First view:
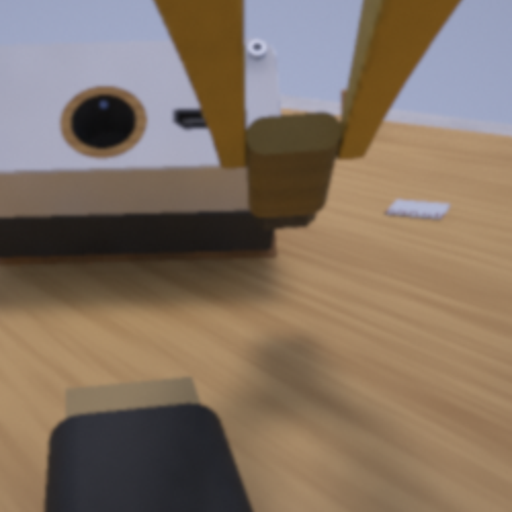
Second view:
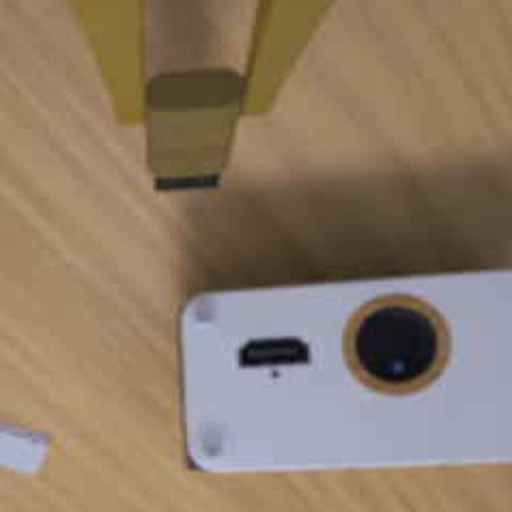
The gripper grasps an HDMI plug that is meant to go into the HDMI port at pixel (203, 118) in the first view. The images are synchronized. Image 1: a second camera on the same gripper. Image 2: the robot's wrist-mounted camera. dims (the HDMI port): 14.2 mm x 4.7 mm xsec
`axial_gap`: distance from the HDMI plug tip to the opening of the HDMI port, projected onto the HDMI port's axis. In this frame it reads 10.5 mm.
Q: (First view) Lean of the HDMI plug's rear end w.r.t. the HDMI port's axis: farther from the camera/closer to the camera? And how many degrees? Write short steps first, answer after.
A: If it were straight, the HDMI plug would be seen about 34° from end-on
It's seen about 27° from end-on
Its rear end leans 34 - 27 = 7° closer to the camera, so its leading end points farther from the camera
=> 7 degrees closer
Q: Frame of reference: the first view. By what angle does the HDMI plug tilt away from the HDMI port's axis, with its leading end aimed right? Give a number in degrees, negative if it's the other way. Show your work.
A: Leading end at (284, 220)
30 mm back along its center line: (292, 144)
If it were straight, that would be at (304, 128)
The difference has a component of 11.1 px left
At about 5.34 px/mm, that's 11.1 / 5.34 = 2.1 mm
Its rear end leans asin(2.1 / 30) = 4° that way, so its leading end points right
=> +4
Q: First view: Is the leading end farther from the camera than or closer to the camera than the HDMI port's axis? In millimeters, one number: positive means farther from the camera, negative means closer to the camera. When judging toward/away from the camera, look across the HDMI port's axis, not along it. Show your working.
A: Leading end at (284, 220), HDMI port at (203, 118)
Gap along the axis ≈ 10.5 mm
Pushed straight in, it lands at (279, 244)
Its miss has a component of 119.4 px closer to the camera
Scale that way ≈ 3.33 px/mm
Offset = 119.4 / 3.33 = 35.9 mm
=> -35.9
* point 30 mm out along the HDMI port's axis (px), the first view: (203, 19)
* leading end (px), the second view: (185, 180)
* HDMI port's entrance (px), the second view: (273, 352)
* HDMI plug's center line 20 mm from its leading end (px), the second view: (190, 132)
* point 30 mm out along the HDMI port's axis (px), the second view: (289, 335)
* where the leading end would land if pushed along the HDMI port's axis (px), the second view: (186, 196)
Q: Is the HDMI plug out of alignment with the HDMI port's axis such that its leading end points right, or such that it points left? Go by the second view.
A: left
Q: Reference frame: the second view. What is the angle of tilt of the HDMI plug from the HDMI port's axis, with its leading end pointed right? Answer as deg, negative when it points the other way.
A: -4
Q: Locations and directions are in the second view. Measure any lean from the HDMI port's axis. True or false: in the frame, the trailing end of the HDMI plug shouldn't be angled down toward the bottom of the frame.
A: False
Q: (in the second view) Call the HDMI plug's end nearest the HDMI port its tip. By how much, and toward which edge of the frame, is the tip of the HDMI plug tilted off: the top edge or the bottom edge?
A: 7° toward the bottom edge
